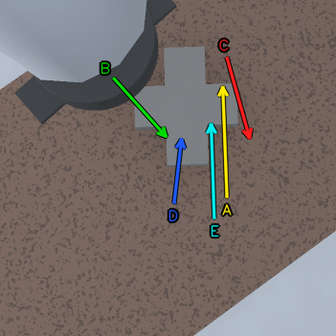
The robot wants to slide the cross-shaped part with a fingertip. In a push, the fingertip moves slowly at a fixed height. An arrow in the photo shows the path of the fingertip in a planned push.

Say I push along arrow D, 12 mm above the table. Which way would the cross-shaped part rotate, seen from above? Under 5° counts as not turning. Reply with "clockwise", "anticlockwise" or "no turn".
no turn
